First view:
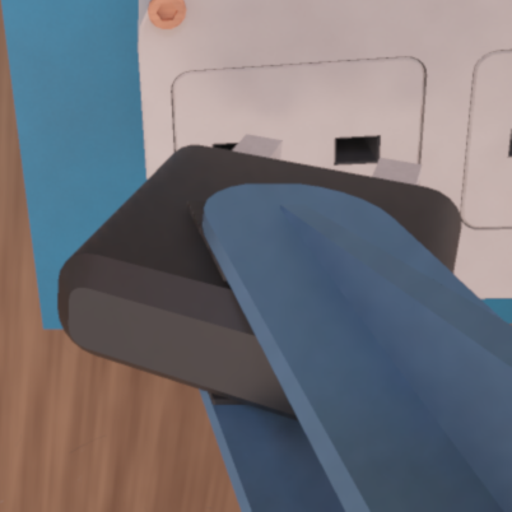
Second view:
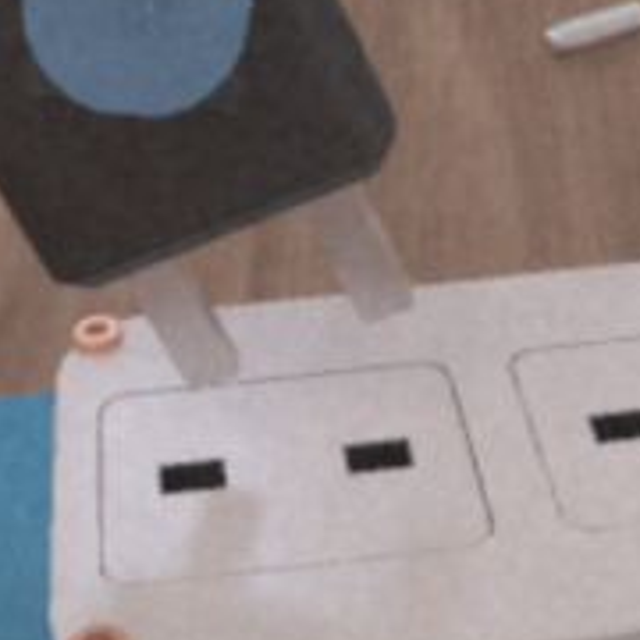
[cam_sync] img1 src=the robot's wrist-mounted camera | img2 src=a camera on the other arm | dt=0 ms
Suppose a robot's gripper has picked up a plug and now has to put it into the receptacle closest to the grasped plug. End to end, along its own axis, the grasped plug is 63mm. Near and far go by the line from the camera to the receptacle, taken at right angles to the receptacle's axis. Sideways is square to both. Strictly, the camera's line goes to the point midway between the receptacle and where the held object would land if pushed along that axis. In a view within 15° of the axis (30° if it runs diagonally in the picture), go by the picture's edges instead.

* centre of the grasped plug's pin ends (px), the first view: (329, 158)
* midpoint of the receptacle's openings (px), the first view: (295, 153)
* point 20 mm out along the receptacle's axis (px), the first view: (314, 204)
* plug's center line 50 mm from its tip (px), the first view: (249, 300)
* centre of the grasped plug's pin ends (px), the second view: (302, 343)
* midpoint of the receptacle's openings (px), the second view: (285, 466)
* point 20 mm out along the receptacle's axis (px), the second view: (273, 327)
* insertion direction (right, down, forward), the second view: [0.03, 0.85, 0.52]
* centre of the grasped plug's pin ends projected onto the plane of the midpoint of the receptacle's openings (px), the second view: (309, 435)
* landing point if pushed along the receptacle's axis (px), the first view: (314, 126)
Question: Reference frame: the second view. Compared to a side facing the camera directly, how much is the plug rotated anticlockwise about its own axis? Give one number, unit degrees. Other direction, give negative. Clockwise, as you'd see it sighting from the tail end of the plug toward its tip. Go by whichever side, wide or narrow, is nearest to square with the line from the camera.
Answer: -16
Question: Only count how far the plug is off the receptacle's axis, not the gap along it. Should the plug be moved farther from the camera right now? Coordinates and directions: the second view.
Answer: No
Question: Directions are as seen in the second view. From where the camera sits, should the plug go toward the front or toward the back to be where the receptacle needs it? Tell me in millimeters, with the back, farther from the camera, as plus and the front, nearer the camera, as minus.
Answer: -5.4 mm
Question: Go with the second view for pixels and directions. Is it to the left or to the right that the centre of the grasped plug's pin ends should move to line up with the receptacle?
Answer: left
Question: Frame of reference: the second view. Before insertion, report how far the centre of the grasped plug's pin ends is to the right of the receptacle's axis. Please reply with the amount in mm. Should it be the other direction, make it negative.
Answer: 3.2
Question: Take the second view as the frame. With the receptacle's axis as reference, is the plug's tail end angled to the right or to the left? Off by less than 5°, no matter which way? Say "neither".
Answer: left
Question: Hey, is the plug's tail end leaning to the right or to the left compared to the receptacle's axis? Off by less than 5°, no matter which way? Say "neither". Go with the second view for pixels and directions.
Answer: left
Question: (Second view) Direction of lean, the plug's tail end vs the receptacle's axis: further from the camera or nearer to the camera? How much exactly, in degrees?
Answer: further, 4°
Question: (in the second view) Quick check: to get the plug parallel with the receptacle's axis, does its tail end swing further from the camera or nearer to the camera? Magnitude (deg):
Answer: nearer, 4°
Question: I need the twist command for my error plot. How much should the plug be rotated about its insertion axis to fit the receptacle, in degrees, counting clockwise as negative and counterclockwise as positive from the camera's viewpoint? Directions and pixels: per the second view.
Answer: 6°
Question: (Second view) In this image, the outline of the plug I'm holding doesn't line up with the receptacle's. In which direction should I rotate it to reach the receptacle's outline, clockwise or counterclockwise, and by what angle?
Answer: Counterclockwise, 6°.
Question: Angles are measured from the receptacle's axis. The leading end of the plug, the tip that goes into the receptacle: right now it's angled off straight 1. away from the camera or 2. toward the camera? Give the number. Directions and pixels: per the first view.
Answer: 1
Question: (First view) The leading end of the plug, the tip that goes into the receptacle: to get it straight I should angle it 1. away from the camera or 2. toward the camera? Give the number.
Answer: 2
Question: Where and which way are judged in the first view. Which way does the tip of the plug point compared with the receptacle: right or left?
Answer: Right
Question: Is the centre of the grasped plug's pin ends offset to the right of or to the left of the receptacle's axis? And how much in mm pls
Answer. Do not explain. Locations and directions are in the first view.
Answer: right, 5.0 mm
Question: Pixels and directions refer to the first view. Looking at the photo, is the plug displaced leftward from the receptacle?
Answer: No
